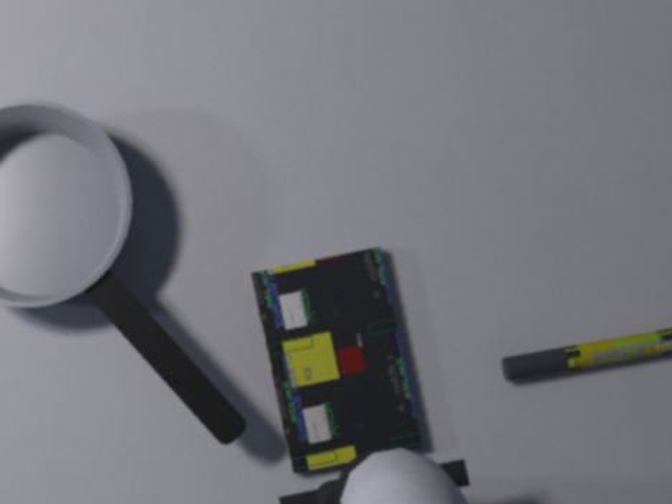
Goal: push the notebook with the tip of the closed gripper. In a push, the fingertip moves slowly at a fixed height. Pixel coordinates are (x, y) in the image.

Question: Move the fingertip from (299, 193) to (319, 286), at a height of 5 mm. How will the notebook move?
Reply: It slides along with almost no turn.

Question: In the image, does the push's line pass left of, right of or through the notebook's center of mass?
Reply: Through it

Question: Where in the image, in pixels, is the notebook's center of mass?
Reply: (335, 359)

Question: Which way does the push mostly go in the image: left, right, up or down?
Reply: down
